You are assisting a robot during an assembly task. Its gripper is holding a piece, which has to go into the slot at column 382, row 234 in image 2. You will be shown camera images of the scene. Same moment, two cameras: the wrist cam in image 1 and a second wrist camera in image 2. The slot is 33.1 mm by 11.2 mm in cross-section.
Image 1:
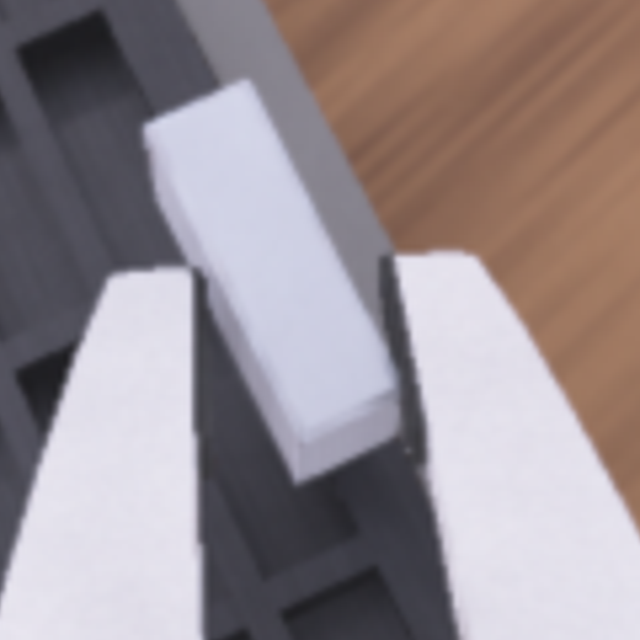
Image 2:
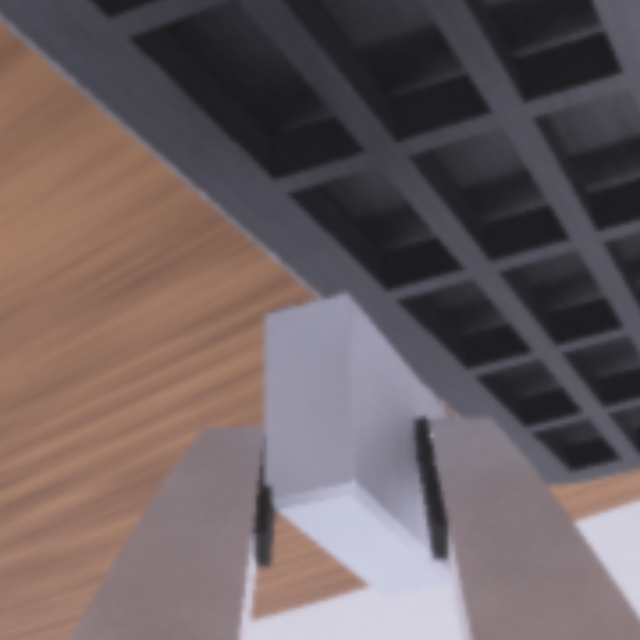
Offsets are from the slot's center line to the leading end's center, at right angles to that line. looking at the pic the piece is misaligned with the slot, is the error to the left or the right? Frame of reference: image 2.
to the left
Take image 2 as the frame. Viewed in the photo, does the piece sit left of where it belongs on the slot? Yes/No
Yes
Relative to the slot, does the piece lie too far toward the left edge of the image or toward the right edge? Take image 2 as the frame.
It lies too far toward the left edge.
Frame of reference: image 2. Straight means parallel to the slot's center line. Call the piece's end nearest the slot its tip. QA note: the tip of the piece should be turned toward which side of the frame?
Left
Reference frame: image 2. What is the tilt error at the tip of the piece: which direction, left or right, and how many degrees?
Right, 5°
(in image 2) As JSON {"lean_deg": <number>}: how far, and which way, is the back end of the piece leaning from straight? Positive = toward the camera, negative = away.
{"lean_deg": 9}
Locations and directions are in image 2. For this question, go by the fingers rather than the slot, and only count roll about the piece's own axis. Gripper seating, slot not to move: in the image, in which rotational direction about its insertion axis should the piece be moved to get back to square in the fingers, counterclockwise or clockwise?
Clockwise
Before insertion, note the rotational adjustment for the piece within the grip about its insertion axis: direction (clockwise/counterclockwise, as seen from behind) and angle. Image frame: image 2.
Clockwise, 22°
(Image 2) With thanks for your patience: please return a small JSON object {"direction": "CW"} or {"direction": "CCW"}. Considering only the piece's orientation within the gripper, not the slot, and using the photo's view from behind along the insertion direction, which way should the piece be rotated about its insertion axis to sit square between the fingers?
{"direction": "CW"}
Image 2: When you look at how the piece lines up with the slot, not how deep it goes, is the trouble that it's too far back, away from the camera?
Yes
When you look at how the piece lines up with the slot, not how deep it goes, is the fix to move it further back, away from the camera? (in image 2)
No
